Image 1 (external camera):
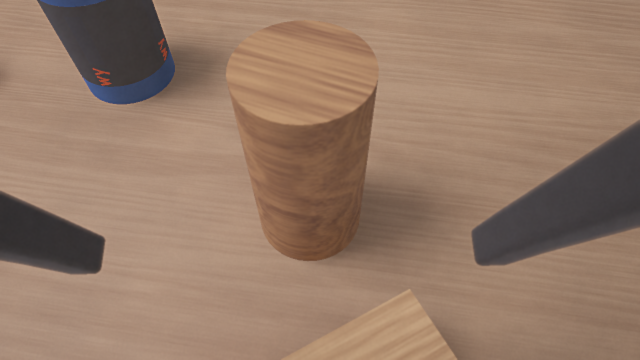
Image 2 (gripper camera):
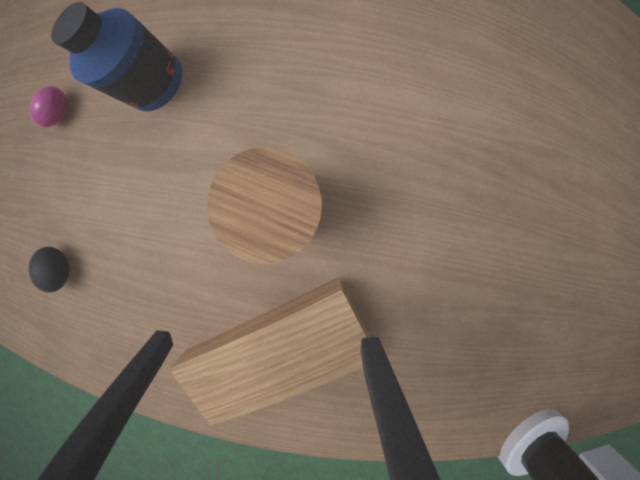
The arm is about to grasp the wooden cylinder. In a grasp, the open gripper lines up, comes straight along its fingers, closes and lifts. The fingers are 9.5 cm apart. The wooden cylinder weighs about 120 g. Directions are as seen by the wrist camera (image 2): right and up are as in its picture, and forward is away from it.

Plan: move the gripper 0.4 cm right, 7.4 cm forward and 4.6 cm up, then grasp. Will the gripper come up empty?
Yes.

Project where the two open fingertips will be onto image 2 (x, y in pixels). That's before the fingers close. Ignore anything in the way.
(219, 246) and (353, 246)

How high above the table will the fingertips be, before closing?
1.8 cm

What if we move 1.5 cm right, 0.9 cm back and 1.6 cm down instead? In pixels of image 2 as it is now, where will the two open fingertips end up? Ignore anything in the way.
(194, 377) and (393, 381)

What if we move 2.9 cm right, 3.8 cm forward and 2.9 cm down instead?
(244, 367) and (398, 367)
